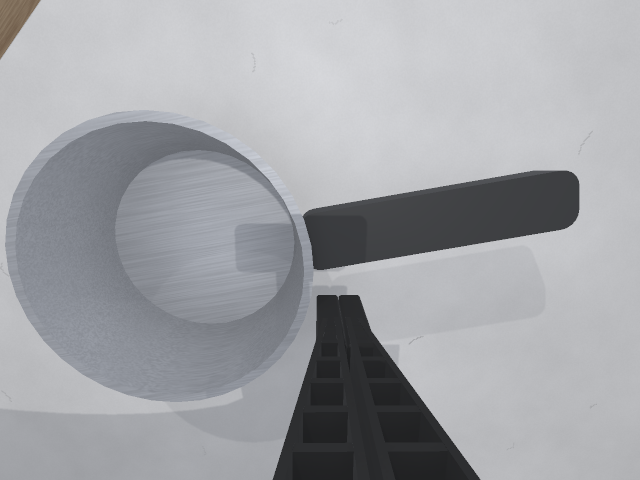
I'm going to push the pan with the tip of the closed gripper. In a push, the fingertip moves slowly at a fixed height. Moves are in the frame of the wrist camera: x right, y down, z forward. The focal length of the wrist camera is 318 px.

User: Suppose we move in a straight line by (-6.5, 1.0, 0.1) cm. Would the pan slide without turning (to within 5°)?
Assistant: No

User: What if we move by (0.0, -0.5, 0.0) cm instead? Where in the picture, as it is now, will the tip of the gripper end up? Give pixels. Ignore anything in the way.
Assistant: (337, 304)

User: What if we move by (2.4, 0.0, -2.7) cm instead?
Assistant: (409, 335)

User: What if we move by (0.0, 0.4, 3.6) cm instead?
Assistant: (334, 308)

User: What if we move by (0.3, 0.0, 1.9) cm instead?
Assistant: (342, 307)

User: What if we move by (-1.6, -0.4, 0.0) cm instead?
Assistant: (302, 308)
